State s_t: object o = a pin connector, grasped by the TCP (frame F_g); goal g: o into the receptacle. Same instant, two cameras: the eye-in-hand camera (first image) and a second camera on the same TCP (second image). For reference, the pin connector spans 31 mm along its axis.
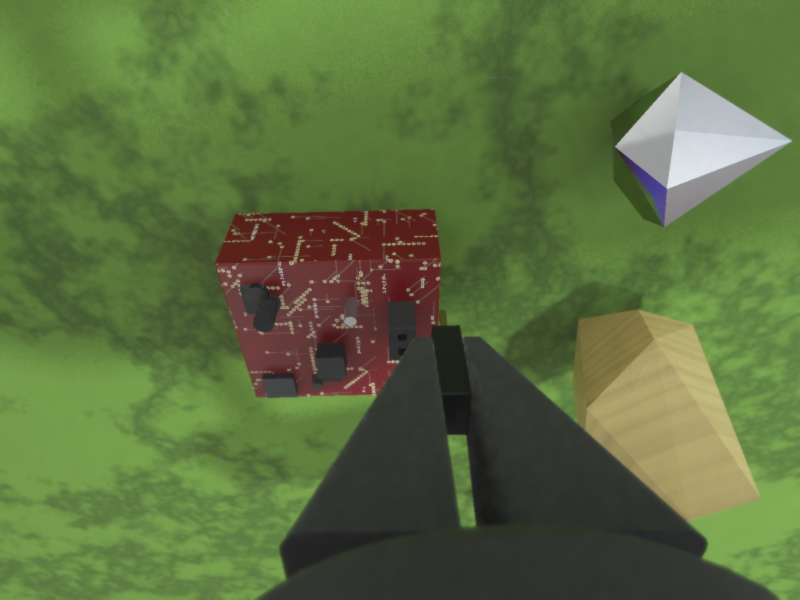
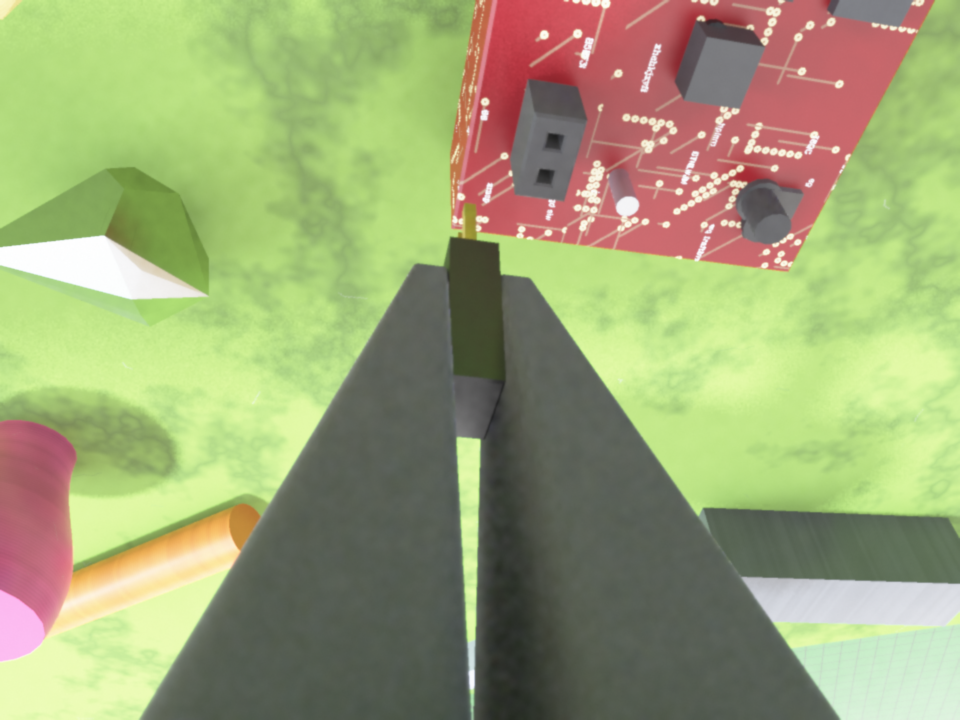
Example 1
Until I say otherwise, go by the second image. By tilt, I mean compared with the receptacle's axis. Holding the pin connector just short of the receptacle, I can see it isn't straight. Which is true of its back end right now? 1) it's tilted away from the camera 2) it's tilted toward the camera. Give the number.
1

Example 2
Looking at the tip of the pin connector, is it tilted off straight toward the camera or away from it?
Toward

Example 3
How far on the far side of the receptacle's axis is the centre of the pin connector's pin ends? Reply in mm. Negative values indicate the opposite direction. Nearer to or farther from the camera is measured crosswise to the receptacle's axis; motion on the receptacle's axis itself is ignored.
6.5

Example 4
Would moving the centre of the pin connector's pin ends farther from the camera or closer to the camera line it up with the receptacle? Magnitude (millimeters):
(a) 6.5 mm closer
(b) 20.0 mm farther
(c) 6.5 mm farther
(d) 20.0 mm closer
a

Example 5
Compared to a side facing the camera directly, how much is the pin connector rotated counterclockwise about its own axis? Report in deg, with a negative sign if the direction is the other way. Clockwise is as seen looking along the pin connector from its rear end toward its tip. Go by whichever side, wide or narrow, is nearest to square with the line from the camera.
-11

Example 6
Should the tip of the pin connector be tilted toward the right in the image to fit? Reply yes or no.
no
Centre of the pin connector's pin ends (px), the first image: (441, 321)
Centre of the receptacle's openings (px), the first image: (402, 345)
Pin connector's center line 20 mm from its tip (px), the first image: (448, 377)
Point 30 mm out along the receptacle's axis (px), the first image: (405, 447)
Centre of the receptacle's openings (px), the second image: (550, 160)
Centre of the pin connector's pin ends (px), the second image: (465, 222)
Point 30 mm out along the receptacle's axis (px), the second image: (580, 308)
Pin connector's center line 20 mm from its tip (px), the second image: (467, 335)
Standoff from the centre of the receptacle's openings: 1.9 mm
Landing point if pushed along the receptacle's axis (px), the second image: (465, 214)
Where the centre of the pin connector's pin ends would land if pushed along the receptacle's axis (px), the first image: (441, 316)
